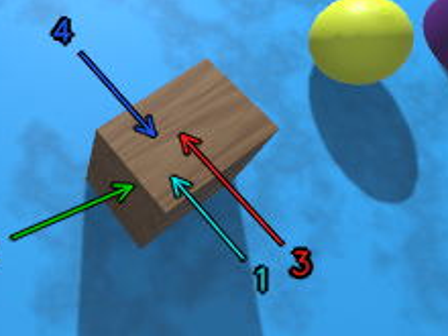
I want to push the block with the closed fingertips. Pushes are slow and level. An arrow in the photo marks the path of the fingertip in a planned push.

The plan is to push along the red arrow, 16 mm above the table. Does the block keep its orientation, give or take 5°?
No.
